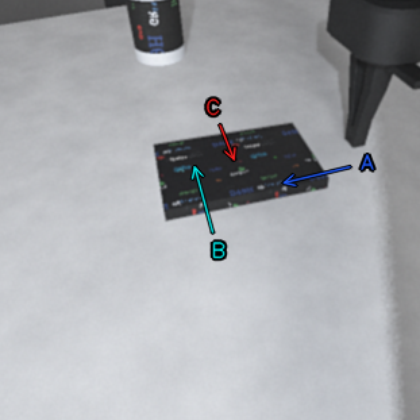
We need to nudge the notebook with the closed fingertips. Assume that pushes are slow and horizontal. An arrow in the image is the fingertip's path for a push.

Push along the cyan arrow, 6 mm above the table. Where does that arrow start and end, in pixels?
From (212, 232) to (194, 167)

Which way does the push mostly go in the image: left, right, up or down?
up

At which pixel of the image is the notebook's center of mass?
(237, 165)

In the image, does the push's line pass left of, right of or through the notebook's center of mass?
Left of it

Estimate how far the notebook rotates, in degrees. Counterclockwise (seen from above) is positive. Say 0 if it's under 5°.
-32
